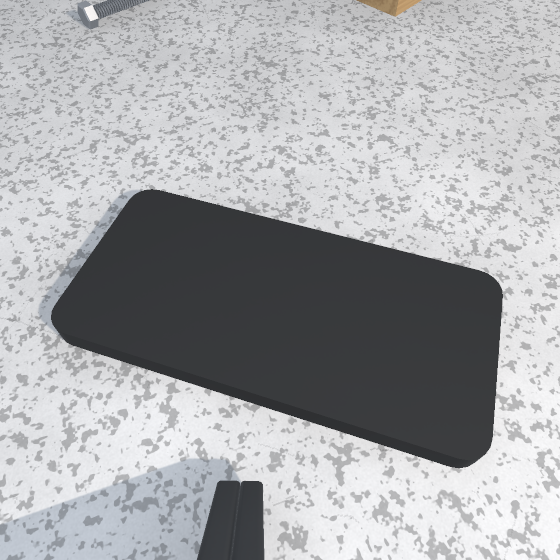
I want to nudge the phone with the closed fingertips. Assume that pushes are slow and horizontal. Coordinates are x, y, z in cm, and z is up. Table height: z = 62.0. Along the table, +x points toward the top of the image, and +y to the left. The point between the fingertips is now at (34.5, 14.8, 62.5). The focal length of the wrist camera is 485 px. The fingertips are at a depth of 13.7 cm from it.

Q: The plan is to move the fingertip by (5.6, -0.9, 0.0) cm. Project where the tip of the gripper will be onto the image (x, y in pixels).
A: (273, 322)

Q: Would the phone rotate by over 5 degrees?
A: No.

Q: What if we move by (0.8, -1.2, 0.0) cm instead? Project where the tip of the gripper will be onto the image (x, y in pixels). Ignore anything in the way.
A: (281, 464)

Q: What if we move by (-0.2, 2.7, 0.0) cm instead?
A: (142, 502)
